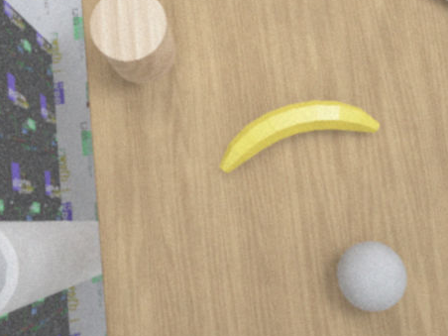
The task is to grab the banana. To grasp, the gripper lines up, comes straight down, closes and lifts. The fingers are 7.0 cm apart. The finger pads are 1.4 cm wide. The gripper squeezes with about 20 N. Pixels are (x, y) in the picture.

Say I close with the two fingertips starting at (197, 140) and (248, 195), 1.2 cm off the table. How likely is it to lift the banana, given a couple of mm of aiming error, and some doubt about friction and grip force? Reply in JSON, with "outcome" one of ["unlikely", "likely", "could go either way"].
{"outcome": "unlikely"}
